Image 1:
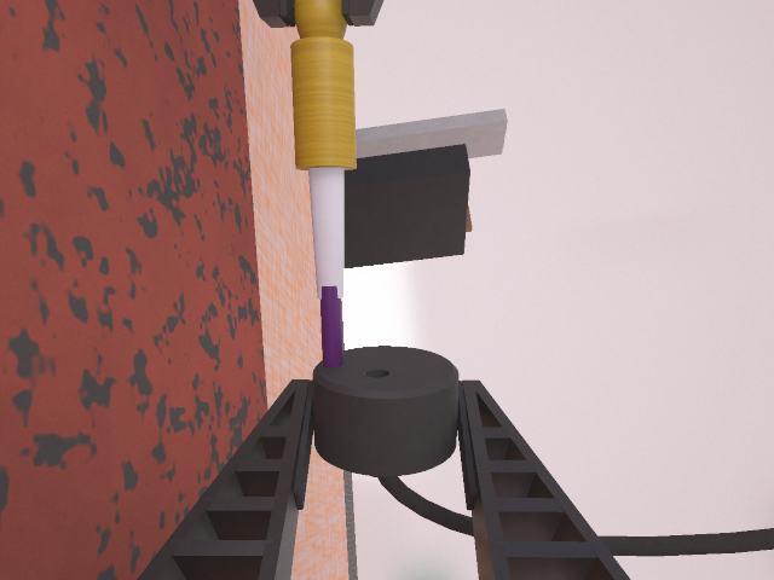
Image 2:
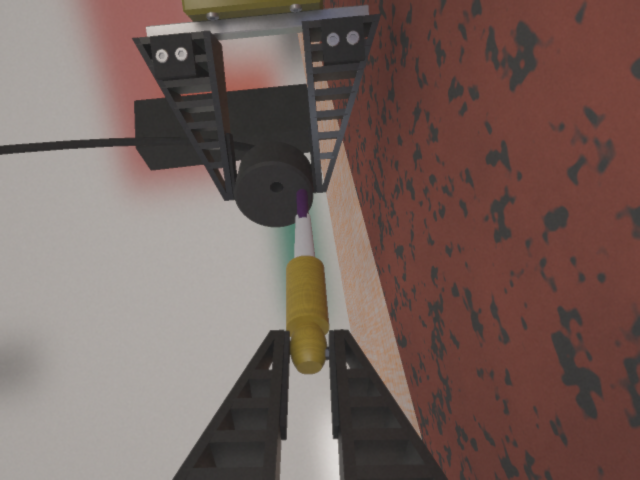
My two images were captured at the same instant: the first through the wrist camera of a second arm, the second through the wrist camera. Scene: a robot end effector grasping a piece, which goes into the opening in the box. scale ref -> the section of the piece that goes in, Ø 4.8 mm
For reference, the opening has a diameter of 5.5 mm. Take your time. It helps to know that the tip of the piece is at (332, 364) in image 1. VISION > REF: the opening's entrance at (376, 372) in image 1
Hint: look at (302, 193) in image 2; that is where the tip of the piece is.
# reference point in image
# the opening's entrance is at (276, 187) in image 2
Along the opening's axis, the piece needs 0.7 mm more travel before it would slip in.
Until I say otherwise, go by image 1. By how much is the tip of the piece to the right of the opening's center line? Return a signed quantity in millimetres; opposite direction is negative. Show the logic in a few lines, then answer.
Leading end at (332, 364), opening at (376, 372)
Gap along the axis ≈ 0.7 mm
Pushed straight in, it lands at (332, 367)
Its miss has a component of 44.0 px to the left
Scale that way ≈ 4.29 px/mm
Offset = 44.0 / 4.29 = 10.3 mm
=> -10.3
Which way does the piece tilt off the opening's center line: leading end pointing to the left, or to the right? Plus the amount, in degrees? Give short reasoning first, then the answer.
Leading end at (332, 364)
50 mm back along its center line: (325, 147)
If it were straight, that would be at (329, 146)
The difference has a component of 4.5 px to the left
At about 4.55 px/mm, that's 4.5 / 4.55 = 1.0 mm
Its rear end leans asin(1.0 / 50) = 1° that way, so its leading end points to the right
=> right, 1°
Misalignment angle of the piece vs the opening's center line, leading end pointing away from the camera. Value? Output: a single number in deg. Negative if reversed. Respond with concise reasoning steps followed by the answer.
If it were straight, the piece would be seen about 71° from end-on
It's seen about 74° from end-on
Its rear end leans 74 - 71 = 3° further from the camera, so its leading end points nearer to the camera
=> -3
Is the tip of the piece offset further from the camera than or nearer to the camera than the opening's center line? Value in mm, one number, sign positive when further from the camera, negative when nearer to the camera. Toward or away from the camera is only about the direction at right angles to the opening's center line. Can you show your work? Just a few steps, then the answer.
Image 1: leading end at (332, 364), opening at (376, 372)
Image 2: leading end at (302, 193), opening at (276, 187)
Let g be the gap along the axis, d the offset away from image 1's camera, and s the offset to the right in image 1
s ≈ -10.3 mm
In image 1 it looks 1.9 mm out along the axis: 0.94 g + 0.34 d + 0.02 s = 1.9
In image 2 it looks 1.4 mm out along the axis: 0.54 g + 0.81 d + 0.24 s = 1.4
Solving: g = 0.7 mm, d = 4.3 mm
=> 4.3
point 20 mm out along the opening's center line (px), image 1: (377, 287)
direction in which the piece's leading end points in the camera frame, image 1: [0.02, 0.99, 0.14]
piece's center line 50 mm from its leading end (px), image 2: (305, 278)
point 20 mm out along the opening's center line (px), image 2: (274, 215)
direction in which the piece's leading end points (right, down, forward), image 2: [-0.06, -0.67, 0.74]
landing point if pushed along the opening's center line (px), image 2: (302, 192)
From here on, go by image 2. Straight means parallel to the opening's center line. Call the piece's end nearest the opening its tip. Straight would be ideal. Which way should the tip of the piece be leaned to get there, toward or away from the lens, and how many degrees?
Away from the lens, 3°
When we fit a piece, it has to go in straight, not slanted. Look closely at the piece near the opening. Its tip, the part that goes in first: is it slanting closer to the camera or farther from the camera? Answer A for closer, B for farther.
A
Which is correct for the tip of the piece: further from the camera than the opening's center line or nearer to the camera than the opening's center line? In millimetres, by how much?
further, 1.8 mm
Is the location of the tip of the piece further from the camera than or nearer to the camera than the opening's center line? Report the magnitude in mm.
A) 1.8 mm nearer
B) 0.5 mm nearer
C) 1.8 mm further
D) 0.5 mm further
C
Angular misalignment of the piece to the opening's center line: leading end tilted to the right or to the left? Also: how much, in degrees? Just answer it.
left, 2°
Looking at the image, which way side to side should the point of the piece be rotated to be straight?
Right
